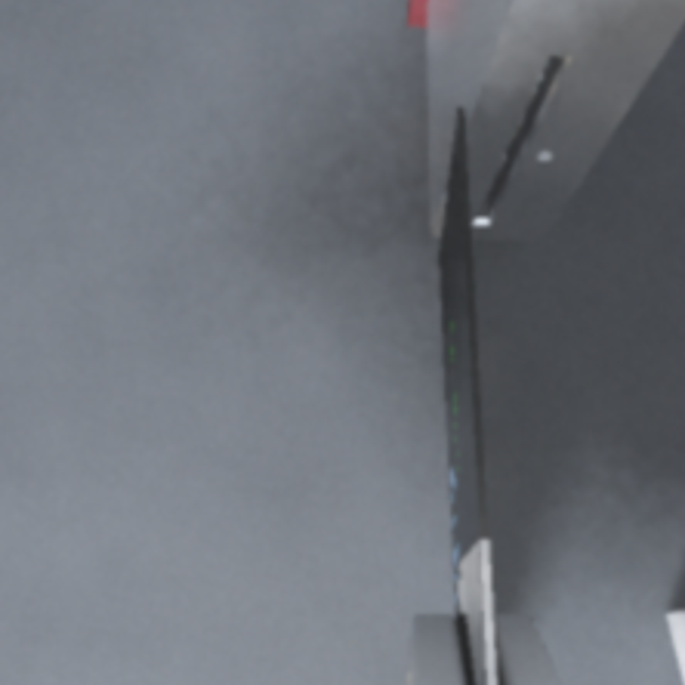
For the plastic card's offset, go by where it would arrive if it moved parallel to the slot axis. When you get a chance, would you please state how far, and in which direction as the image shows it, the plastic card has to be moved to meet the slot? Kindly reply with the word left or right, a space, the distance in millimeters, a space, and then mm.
right 9 mm
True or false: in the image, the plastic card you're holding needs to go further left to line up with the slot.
False
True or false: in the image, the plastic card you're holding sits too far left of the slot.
True
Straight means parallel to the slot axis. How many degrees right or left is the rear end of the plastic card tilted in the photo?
1.5° right.
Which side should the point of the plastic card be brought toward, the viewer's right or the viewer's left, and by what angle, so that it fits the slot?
The viewer's right, 1.5°
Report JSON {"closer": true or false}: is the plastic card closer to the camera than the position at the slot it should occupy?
{"closer": false}
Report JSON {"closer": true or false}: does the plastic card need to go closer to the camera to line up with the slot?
{"closer": true}
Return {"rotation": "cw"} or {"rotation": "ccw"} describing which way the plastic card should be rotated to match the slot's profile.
{"rotation": "cw"}
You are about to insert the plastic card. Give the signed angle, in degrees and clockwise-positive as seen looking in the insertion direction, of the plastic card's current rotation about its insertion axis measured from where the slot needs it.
-4.9°
